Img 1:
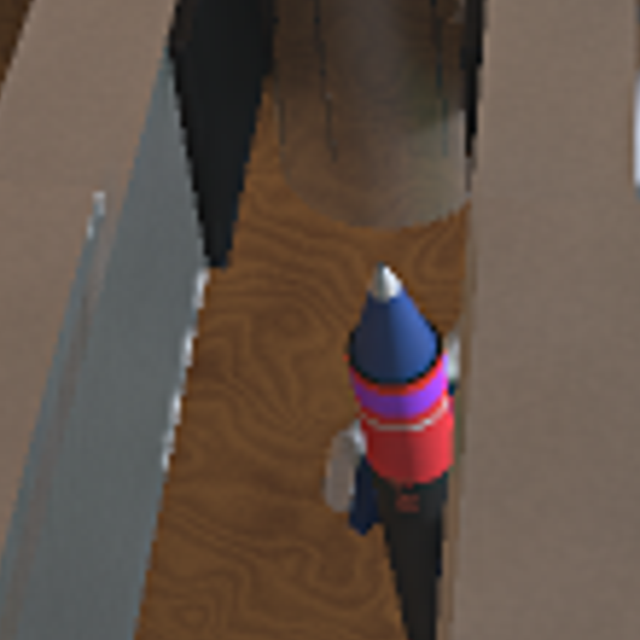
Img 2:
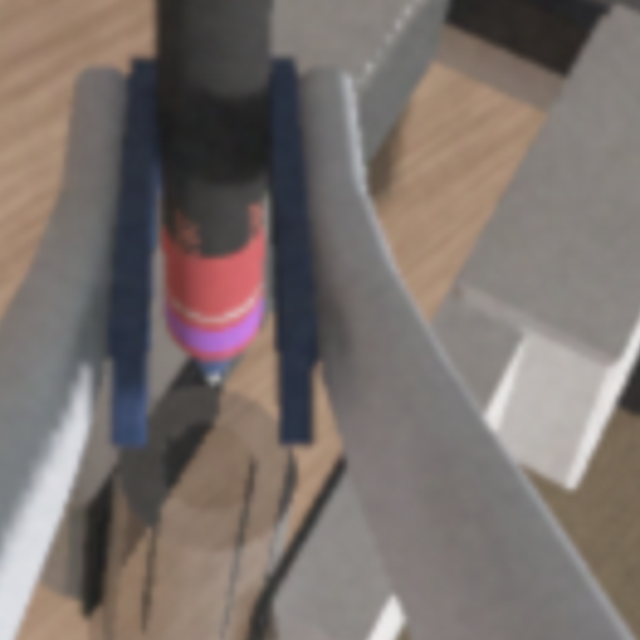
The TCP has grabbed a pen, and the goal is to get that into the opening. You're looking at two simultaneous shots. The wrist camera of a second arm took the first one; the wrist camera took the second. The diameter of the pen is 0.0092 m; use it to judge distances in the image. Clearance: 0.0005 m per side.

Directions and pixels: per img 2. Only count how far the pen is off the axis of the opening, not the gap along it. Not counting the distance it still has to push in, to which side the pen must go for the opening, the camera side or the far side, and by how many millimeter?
To the camera side, 2.0 mm.
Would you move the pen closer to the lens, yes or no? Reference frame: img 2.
Yes
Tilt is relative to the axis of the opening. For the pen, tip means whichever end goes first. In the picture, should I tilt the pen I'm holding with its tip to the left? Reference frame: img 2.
Yes
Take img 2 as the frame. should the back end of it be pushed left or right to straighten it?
right
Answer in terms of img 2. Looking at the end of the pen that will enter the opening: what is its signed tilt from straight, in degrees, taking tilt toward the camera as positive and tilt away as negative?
-9°
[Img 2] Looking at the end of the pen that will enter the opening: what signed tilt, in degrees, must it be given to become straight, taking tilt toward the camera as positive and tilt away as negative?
9°
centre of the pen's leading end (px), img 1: [381, 266]
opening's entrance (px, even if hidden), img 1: [389, 153]
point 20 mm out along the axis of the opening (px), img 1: [405, 309]
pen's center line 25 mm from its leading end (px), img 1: [404, 406]
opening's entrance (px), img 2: [207, 466]
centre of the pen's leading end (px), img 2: [212, 378]
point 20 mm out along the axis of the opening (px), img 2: [225, 353]
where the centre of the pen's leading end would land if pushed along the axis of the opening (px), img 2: [202, 447]
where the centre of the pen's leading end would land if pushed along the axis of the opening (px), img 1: [369, 165]
